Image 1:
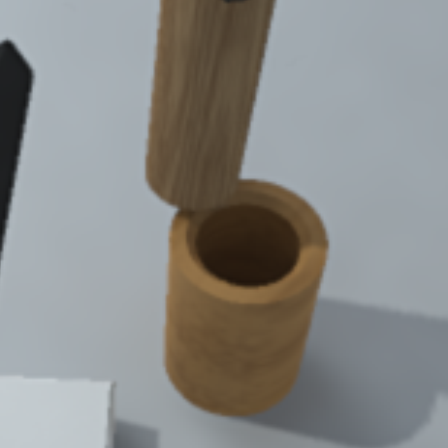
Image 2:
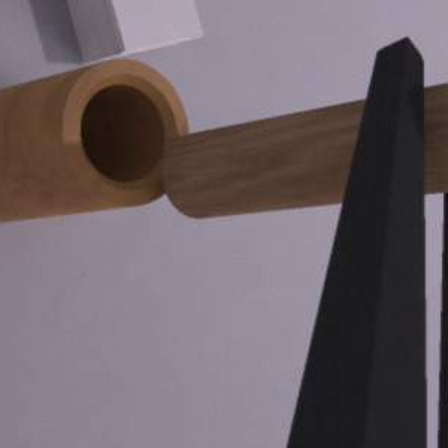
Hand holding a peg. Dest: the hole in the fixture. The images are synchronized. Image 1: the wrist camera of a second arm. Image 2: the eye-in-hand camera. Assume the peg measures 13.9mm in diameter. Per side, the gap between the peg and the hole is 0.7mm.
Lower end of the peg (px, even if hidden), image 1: [190, 182]
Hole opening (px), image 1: [248, 238]
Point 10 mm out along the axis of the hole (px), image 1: [255, 193]
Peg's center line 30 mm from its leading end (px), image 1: [213, 29]
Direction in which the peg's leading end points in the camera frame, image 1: [-0.10, 0.56, 0.82]
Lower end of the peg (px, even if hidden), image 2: [191, 176]
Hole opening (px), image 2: [130, 131]
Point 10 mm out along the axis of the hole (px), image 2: [173, 123]
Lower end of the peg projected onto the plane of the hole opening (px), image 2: [189, 176]
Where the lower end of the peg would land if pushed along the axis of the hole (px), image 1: [190, 184]
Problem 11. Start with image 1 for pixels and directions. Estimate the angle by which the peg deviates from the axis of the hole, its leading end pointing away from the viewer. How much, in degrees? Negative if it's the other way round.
1
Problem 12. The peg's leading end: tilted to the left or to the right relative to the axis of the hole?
Left
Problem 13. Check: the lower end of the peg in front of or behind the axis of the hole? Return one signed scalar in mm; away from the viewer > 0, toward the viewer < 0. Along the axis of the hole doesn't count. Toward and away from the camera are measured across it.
9.2
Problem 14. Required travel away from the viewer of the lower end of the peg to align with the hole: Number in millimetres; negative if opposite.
-9.2
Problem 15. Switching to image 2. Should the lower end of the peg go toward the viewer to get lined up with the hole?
Yes
